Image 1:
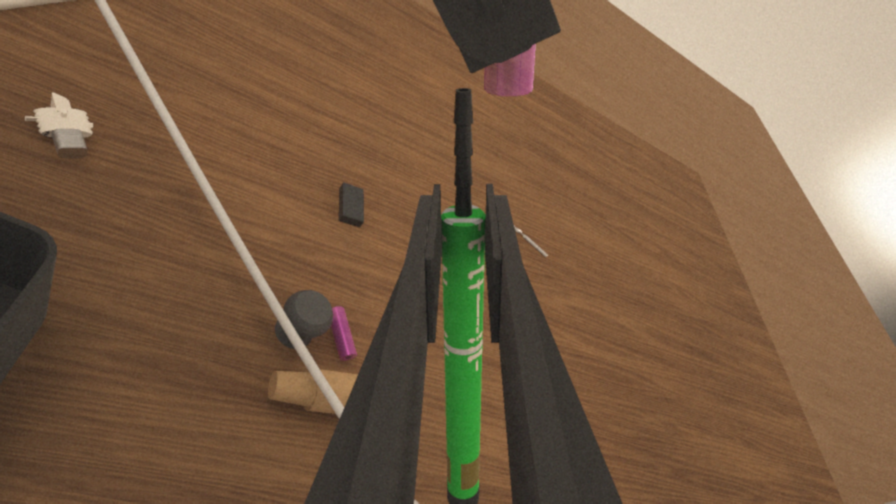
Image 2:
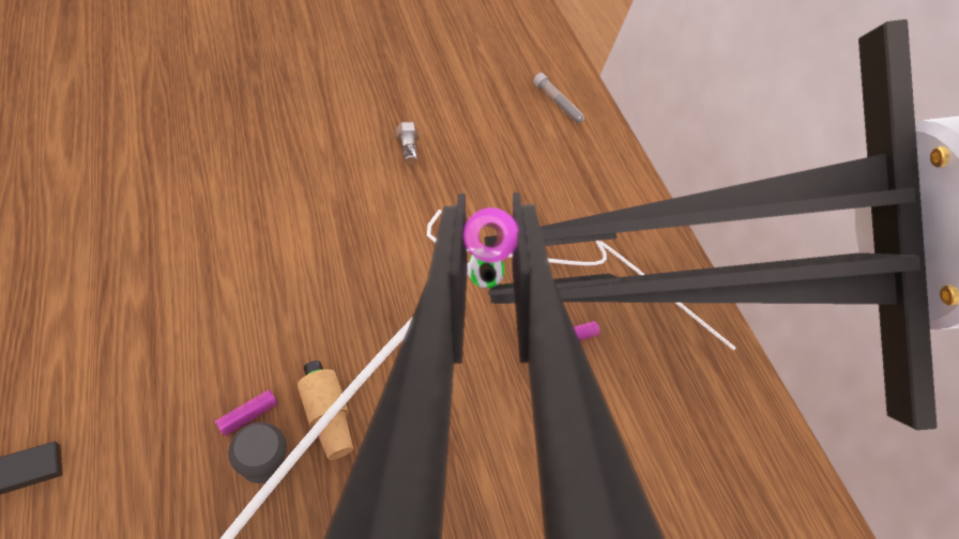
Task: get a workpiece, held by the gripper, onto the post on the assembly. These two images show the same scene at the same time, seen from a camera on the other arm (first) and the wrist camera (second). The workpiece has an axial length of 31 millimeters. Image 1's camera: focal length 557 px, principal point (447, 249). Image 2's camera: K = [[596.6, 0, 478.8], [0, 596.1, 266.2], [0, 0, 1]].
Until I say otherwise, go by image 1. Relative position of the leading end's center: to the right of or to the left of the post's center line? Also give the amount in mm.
Right, 9 mm

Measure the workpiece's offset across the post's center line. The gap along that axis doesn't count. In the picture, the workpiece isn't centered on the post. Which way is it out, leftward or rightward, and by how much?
Rightward, 9 mm
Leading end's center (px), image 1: (508, 89)
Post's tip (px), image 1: (463, 90)
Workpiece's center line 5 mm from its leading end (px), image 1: (509, 64)
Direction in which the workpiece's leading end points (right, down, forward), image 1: [0.01, 0.85, 0.53]
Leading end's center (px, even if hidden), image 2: (487, 236)
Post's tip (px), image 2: (488, 275)
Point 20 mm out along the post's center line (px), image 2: (491, 281)
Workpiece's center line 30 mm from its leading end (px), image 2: (491, 235)
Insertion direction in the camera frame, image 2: [-0.01, -0.04, 1.00]
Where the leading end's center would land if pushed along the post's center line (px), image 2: (487, 236)
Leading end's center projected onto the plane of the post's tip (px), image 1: (508, 90)
